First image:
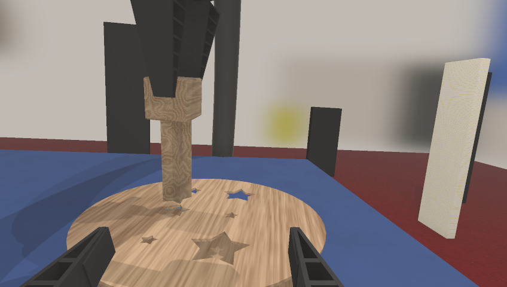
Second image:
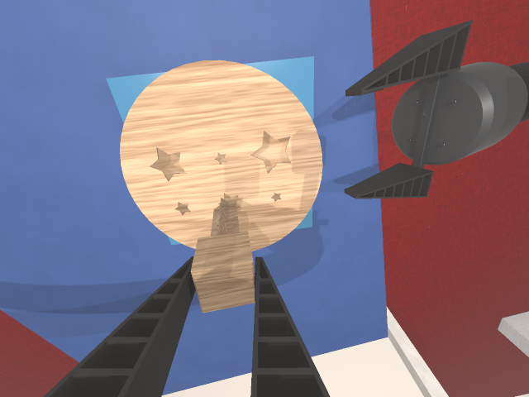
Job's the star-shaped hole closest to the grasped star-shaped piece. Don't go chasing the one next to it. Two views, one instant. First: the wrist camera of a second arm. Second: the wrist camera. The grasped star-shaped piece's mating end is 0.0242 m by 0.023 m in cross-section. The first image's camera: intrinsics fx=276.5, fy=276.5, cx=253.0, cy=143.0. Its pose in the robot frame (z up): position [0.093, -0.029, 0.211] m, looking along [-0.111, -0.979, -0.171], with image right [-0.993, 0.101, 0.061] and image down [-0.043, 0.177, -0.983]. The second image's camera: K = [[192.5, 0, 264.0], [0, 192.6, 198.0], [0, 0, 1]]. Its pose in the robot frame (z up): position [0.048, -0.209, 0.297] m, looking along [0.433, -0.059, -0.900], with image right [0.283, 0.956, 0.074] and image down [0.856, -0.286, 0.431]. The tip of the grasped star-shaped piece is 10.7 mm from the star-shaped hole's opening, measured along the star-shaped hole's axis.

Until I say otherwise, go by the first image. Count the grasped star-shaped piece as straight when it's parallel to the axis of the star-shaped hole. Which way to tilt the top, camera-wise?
Away from the camera.

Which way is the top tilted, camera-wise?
Toward the camera.

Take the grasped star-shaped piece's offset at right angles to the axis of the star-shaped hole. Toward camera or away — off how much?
2.4 mm away from the camera.

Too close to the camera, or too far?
Too far.

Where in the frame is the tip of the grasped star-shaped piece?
(176, 197)

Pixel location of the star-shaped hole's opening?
(175, 210)

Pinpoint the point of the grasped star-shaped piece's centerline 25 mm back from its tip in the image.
(176, 170)

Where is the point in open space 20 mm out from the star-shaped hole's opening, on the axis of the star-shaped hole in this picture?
(175, 187)

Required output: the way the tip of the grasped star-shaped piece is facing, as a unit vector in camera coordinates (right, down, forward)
[-0.06, 0.96, 0.28]

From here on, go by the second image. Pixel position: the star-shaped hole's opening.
(229, 202)

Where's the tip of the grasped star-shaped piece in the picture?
(226, 207)

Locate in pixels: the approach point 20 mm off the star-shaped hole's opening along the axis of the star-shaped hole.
(228, 211)

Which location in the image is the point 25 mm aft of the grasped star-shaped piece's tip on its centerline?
(226, 220)

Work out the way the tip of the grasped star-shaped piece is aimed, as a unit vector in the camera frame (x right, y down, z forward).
[-0.18, -0.41, 0.90]

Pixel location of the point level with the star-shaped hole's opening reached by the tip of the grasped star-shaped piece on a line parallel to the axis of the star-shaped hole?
(227, 202)

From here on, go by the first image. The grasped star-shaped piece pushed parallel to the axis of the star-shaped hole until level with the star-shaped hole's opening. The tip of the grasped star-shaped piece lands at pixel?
(176, 208)
